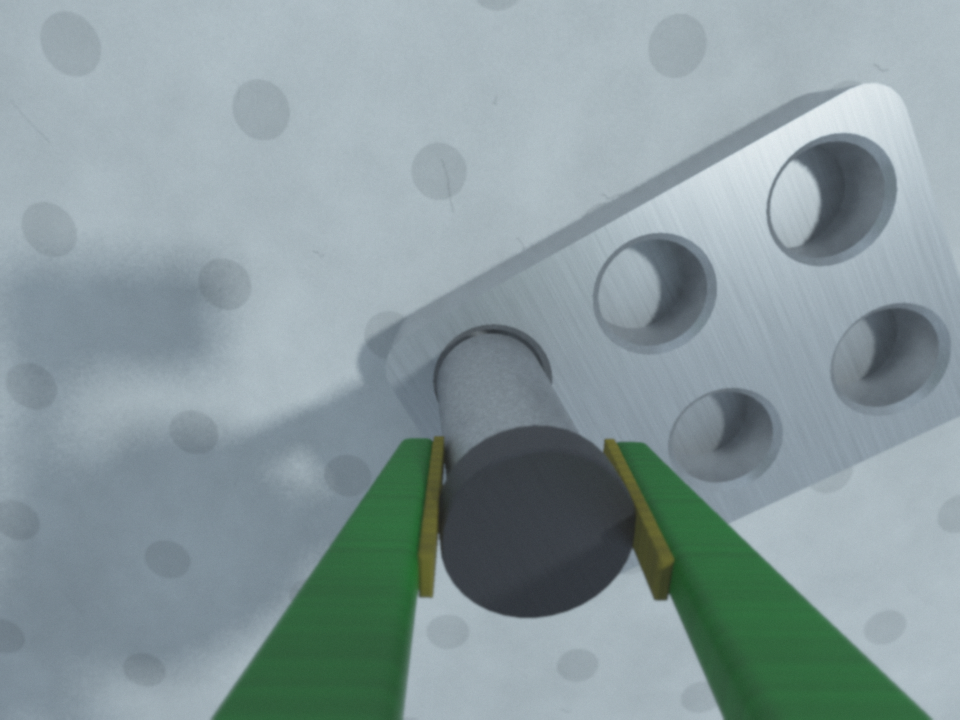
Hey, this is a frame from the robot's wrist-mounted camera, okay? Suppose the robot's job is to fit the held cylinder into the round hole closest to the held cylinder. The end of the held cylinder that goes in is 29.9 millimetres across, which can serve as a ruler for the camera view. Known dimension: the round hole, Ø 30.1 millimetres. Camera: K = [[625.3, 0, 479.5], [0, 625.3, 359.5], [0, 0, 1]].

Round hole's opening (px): [492, 381]
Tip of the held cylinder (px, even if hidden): [489, 382]
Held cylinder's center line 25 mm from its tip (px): [501, 419]
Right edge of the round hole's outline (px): [545, 377]
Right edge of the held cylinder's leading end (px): [536, 377]
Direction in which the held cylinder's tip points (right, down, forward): [-0.10, -0.33, 0.94]
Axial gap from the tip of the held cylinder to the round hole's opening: 1.4 mm
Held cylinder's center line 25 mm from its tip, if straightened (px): [492, 418]
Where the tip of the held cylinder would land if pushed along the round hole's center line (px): [489, 381]
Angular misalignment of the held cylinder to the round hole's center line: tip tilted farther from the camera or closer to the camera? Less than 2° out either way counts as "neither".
neither
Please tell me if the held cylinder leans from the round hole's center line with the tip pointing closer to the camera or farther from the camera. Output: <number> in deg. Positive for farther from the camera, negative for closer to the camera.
-1
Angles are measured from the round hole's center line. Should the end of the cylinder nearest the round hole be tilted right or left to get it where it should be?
right
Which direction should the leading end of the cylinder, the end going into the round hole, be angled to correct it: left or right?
right
